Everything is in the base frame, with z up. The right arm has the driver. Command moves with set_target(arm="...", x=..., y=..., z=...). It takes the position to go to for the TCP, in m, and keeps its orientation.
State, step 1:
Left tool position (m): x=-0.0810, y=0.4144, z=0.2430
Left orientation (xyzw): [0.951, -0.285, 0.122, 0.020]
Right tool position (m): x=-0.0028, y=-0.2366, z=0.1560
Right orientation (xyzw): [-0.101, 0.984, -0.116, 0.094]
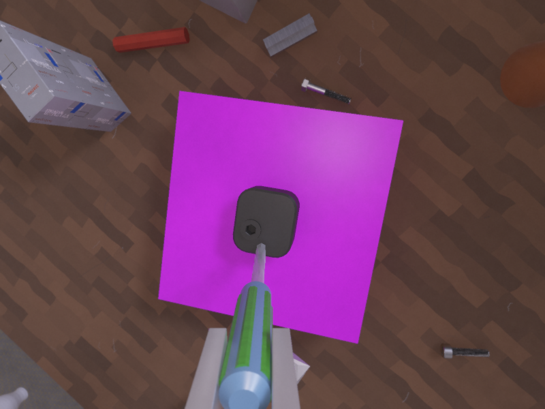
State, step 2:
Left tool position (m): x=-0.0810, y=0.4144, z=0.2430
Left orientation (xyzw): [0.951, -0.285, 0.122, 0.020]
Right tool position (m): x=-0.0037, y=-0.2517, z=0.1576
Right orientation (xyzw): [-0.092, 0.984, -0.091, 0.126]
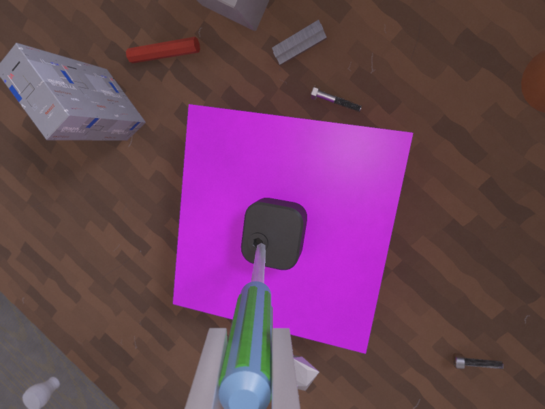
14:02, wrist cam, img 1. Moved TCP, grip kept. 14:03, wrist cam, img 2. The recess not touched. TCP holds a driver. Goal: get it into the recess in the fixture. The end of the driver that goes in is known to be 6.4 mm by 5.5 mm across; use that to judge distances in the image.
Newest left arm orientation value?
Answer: [0.951, -0.285, 0.122, 0.020]

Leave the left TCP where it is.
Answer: set_target(arm="left", x=-0.0810, y=0.4144, z=0.2430)
